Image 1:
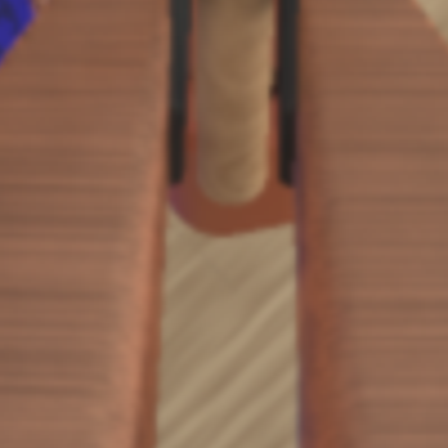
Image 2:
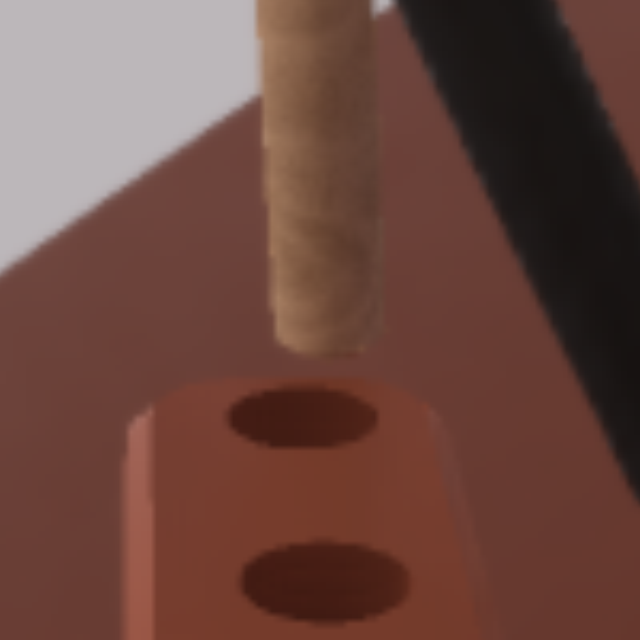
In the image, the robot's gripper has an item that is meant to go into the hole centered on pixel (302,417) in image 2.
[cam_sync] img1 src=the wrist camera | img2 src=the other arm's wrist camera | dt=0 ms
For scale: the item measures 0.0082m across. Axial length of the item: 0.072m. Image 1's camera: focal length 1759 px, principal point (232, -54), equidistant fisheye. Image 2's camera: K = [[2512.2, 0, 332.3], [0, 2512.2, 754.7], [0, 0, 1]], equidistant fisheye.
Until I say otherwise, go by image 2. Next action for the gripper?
Swing the item's back end 3° right and 9° farther from the camera, pivoting on its tip. Move the item 2 mm left and 13 mm closer to the camera. Then guide it straight in.
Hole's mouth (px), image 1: (233, 81)
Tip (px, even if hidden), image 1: (231, 179)
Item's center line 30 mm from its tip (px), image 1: (233, 33)
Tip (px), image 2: (330, 337)
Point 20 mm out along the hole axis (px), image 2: (304, 143)
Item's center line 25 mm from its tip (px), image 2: (316, 31)
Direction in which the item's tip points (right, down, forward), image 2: [0.04, 0.75, 0.66]
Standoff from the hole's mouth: 1 mm
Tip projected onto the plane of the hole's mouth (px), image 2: (330, 346)
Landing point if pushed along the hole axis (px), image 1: (231, 181)
